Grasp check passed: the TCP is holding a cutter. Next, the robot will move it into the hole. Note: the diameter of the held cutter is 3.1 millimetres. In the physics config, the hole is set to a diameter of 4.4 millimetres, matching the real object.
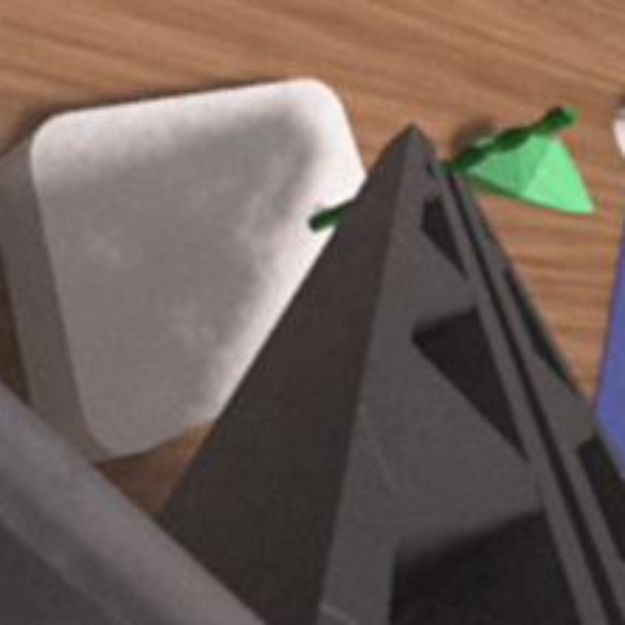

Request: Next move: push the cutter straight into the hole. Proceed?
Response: Not yet. Move the cutter 1.1 mm up in the image and 11.2 mm farther from the camera. Then push it straight in.
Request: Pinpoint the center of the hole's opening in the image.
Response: [322, 213]
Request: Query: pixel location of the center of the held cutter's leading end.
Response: [313, 224]
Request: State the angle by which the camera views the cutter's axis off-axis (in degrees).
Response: 40 degrees
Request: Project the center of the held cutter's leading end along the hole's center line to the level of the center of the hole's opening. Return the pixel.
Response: [278, 240]
